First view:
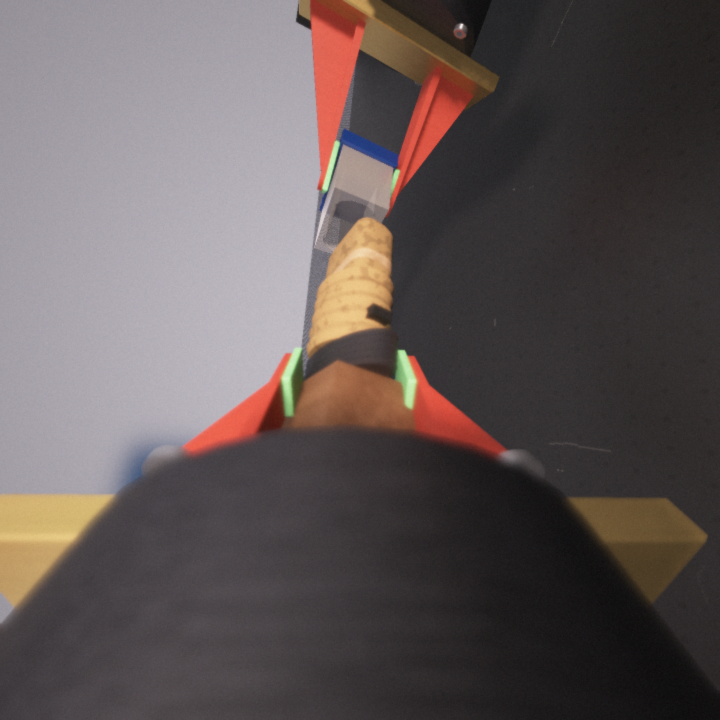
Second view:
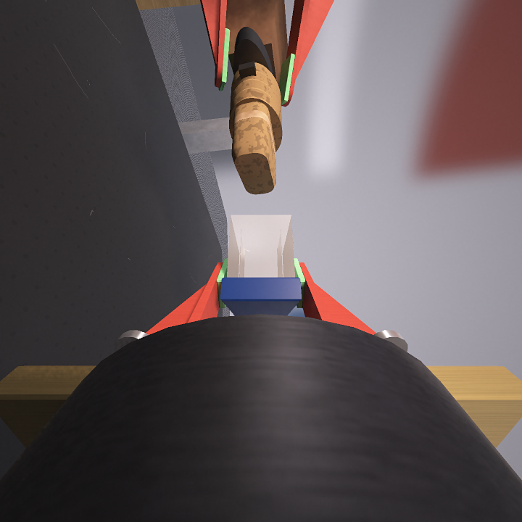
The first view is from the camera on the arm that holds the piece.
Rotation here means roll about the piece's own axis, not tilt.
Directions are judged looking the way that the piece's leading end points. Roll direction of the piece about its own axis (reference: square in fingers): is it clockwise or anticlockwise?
clockwise
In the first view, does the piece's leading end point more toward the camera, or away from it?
away
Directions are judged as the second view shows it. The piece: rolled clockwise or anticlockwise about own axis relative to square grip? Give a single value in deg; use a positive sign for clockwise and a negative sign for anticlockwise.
-31
